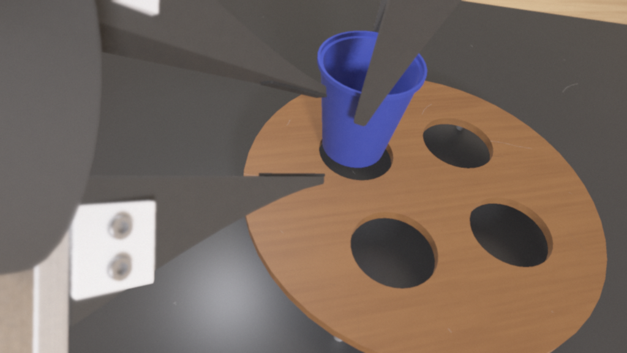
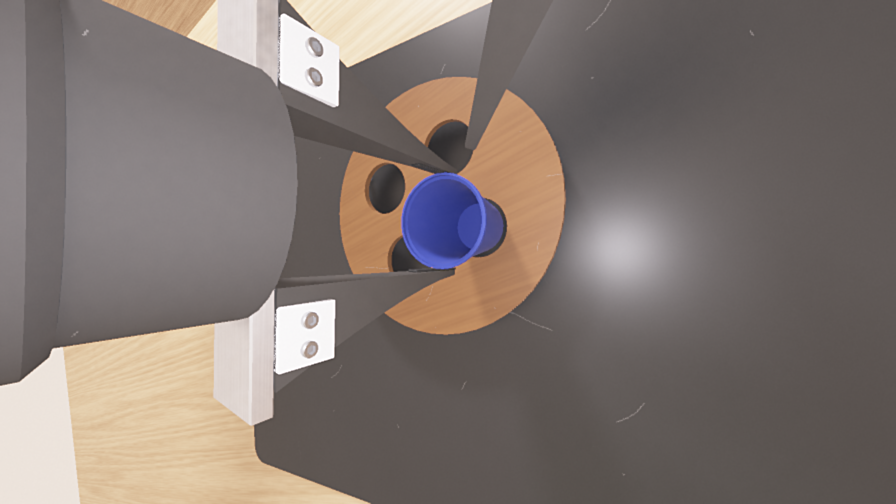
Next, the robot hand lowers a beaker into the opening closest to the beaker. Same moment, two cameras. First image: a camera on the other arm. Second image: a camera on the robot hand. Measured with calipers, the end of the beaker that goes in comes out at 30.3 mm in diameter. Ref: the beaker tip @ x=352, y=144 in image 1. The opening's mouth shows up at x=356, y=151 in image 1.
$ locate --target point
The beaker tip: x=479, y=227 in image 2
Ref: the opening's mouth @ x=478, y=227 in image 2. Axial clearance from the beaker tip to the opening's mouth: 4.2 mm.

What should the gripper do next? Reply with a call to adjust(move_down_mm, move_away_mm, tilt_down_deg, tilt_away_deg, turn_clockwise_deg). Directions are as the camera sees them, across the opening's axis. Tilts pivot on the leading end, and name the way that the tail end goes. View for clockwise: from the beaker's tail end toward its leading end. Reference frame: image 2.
adjust(0.4, 2.4, 0, 0, 0)
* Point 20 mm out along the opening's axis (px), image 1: x=363, y=121
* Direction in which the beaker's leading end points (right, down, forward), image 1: [-0.10, 0.66, 0.75]
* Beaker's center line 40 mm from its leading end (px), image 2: x=448, y=222
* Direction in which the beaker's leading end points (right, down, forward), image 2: [0.46, -0.01, 0.89]
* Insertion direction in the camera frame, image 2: [0.47, -0.01, 0.88]
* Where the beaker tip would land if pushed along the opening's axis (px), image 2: x=481, y=227
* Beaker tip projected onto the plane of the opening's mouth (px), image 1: x=351, y=150
